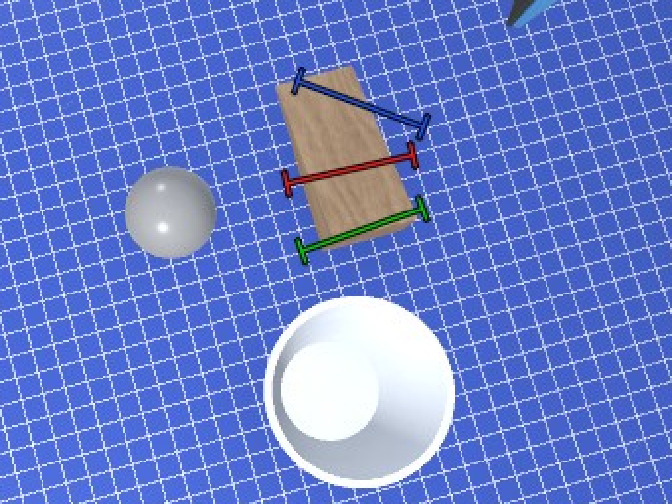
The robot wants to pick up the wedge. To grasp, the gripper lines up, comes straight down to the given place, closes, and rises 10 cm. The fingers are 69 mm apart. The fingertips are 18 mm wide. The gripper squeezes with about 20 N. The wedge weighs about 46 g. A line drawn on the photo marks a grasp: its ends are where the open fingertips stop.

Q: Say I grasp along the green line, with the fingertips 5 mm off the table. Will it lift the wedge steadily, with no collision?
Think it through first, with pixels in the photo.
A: Open fingertips: (302, 251) and (422, 208)
Way in: clear.
The fingers overlap it by 28 mm from their tips.
Width at the pads: 44 mm
Once gripped, the pads press on it head-on.
Weight: about 46 g
Center of mass: (348, 176), 30 mm horizontally from the middle of where it's gripped
The pads can hold that.
Answer: Yes
